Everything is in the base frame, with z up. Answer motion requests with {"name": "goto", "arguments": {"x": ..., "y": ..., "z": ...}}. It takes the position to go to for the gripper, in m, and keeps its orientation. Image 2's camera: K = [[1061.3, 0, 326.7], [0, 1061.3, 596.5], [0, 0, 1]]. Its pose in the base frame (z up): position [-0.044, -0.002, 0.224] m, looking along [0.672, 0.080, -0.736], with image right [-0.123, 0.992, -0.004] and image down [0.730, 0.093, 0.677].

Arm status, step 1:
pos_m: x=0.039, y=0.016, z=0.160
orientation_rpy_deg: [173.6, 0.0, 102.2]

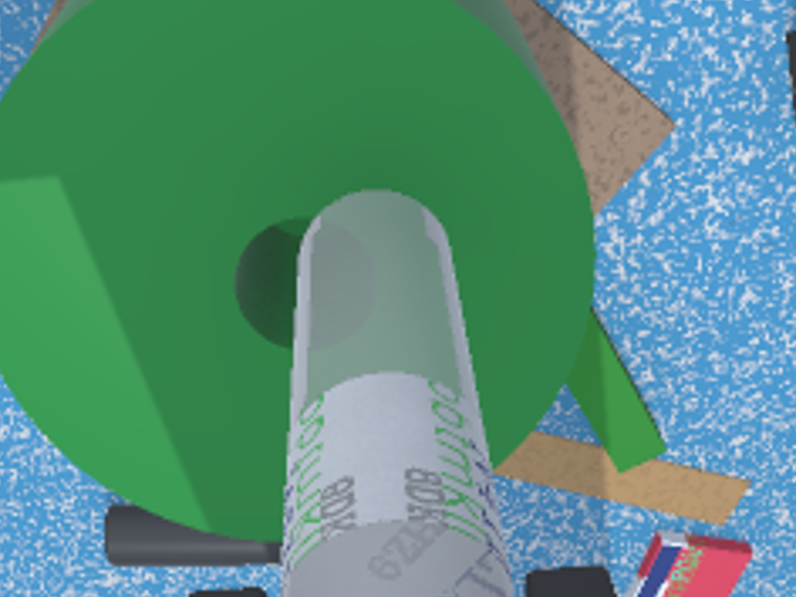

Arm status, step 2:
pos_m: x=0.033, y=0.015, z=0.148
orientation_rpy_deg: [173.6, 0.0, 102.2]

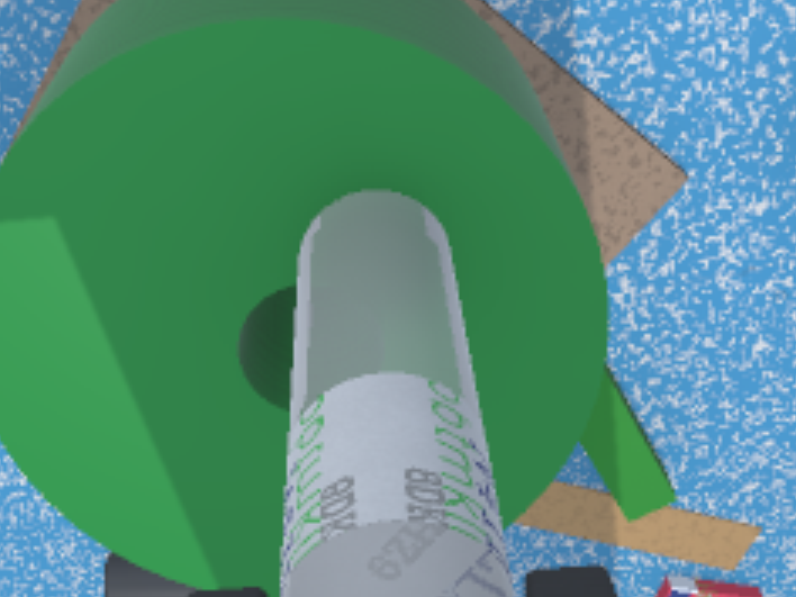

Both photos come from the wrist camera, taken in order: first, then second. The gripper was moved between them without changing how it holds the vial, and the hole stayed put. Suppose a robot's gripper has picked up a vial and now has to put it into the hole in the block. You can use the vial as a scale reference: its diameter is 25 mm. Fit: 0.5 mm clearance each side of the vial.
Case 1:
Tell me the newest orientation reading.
[173.6, 0.0, 102.2]
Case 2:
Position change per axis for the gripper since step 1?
x=-0.006, y=-0.001, z=-0.012
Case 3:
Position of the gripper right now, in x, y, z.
x=0.033, y=0.015, z=0.148
